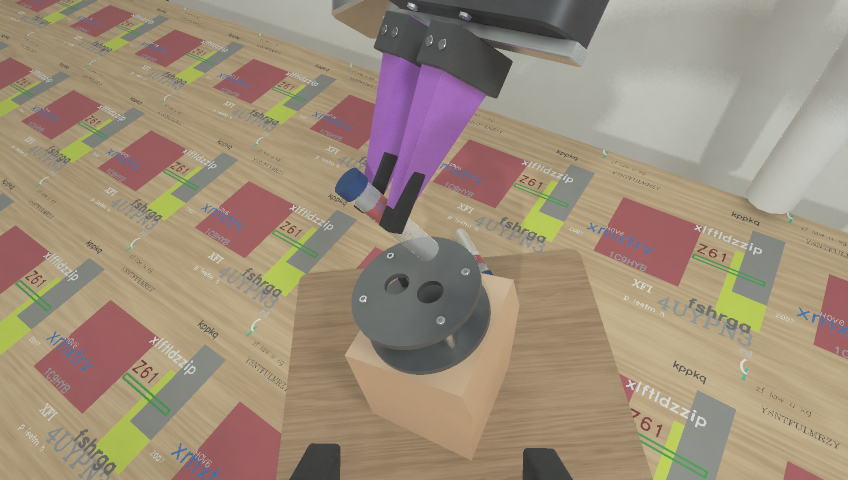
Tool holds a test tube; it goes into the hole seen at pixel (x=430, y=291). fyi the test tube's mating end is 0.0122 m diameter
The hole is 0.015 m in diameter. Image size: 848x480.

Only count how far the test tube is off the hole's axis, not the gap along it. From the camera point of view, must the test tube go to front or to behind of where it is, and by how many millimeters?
To front, 8 mm
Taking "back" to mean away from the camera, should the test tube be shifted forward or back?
forward
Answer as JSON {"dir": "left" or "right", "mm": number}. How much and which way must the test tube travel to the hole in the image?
{"dir": "left", "mm": 9}
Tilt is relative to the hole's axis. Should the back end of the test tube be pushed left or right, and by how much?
Right, 22°
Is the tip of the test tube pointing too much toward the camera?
Yes
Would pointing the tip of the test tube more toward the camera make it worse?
Yes
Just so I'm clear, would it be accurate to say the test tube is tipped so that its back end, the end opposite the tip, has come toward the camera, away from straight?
No
